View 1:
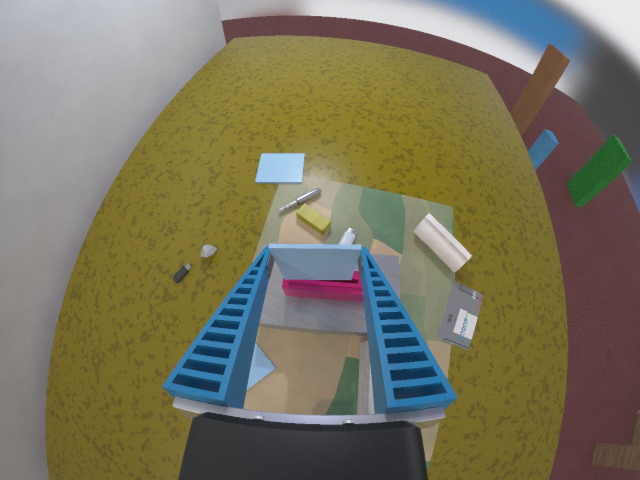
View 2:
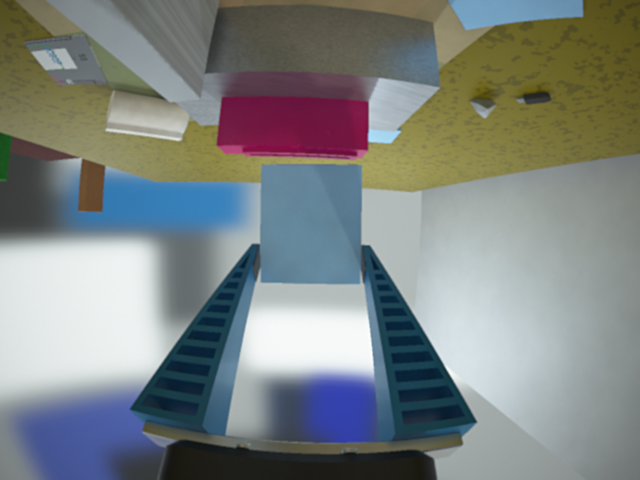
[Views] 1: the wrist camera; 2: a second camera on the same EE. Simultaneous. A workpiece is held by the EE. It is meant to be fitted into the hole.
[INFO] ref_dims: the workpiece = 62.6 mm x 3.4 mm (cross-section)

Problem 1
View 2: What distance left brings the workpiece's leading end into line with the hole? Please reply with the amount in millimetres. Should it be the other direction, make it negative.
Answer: 8

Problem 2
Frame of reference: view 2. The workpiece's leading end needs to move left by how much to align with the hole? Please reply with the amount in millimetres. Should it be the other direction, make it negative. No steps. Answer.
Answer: 8

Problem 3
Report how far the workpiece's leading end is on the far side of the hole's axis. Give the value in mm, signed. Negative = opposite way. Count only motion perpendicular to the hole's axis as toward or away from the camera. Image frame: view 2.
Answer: -2

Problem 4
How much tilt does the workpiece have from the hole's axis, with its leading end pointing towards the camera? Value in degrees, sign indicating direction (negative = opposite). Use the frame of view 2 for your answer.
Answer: 0

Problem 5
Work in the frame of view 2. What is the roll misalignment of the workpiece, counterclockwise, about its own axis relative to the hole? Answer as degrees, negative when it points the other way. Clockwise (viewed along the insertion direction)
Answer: 4

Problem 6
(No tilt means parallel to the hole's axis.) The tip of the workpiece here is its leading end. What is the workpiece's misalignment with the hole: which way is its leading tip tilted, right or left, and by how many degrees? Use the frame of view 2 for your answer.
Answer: Left, 2 degrees

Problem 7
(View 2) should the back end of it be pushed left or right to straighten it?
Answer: left
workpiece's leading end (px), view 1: (317, 278)
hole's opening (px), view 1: (325, 278)
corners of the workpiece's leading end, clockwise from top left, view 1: (284, 275), (351, 276), (351, 280), (284, 279)
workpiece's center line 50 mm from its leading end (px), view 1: (315, 259)
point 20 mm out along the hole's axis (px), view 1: (326, 272)
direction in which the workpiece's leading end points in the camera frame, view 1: [0.01, 0.41, 0.91]
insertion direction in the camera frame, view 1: [-0.02, 0.42, 0.91]
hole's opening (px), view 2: (299, 155)
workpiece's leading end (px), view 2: (311, 164)
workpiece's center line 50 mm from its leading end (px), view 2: (310, 244)
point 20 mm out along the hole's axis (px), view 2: (298, 186)
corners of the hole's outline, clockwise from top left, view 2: (249, 153), (350, 157), (349, 158), (250, 155)
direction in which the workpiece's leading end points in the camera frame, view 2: [0.01, -1.00, -0.05]
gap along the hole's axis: 6 mm
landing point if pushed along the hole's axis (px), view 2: (311, 155)
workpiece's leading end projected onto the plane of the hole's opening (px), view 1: (317, 279)
